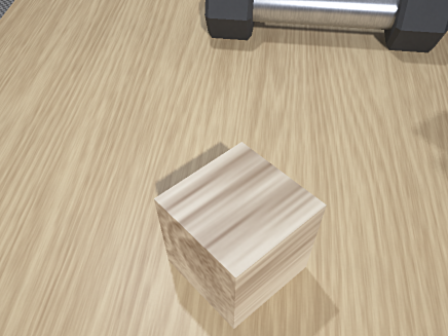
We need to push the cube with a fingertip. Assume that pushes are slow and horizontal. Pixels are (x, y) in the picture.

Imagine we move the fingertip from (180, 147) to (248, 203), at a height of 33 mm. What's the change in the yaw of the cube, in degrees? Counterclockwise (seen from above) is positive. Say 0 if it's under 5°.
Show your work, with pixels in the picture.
In the picture, it goes mostly right.
The center of mass is at (237, 236). Projected to the push's height, it's at (238, 224).
The push's line passes above the center of mass.
Pushing right, above the center of mass, turns it clockwise.
Answer: -18
